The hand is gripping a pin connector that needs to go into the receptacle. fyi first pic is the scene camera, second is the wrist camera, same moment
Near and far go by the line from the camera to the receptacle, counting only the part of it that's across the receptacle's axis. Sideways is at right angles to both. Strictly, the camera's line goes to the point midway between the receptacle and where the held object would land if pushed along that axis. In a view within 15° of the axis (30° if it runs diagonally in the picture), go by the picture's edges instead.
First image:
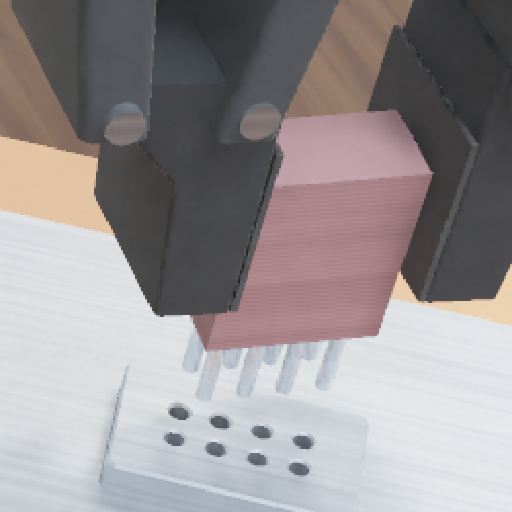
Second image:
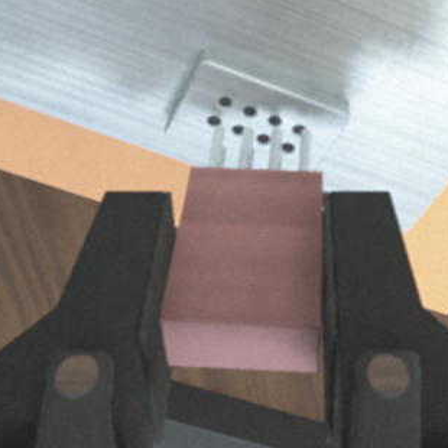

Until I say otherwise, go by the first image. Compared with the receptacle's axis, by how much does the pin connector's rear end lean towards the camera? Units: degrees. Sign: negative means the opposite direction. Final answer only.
4

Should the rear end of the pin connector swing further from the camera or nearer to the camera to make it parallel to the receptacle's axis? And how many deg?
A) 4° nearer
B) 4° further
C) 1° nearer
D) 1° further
B

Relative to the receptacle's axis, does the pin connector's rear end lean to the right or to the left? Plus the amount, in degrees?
0°

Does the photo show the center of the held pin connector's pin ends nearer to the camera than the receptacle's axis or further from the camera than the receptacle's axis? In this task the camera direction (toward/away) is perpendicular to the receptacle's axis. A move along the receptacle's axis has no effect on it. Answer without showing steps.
further

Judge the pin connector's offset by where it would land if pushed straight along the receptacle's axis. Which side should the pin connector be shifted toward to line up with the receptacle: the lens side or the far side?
the lens side

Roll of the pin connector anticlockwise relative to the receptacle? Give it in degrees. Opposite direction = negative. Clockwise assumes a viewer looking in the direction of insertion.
26
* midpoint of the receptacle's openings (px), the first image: (239, 439)
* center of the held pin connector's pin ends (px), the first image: (256, 375)
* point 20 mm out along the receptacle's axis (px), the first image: (277, 316)
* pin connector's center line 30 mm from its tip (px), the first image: (312, 194)
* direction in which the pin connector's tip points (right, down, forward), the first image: [-0.03, 0.69, 0.73]
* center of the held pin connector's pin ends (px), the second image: (263, 141)
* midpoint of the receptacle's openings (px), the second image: (256, 126)
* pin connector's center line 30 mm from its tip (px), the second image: (246, 298)
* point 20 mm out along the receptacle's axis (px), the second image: (249, 211)
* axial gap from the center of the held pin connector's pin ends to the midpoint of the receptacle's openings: 7 mm
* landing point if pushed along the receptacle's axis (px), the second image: (265, 113)
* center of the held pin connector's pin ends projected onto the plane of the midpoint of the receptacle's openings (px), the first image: (242, 419)

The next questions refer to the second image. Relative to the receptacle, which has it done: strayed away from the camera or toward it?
toward

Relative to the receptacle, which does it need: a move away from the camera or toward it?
away

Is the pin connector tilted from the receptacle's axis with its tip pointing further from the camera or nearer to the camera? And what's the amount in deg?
nearer, 3°
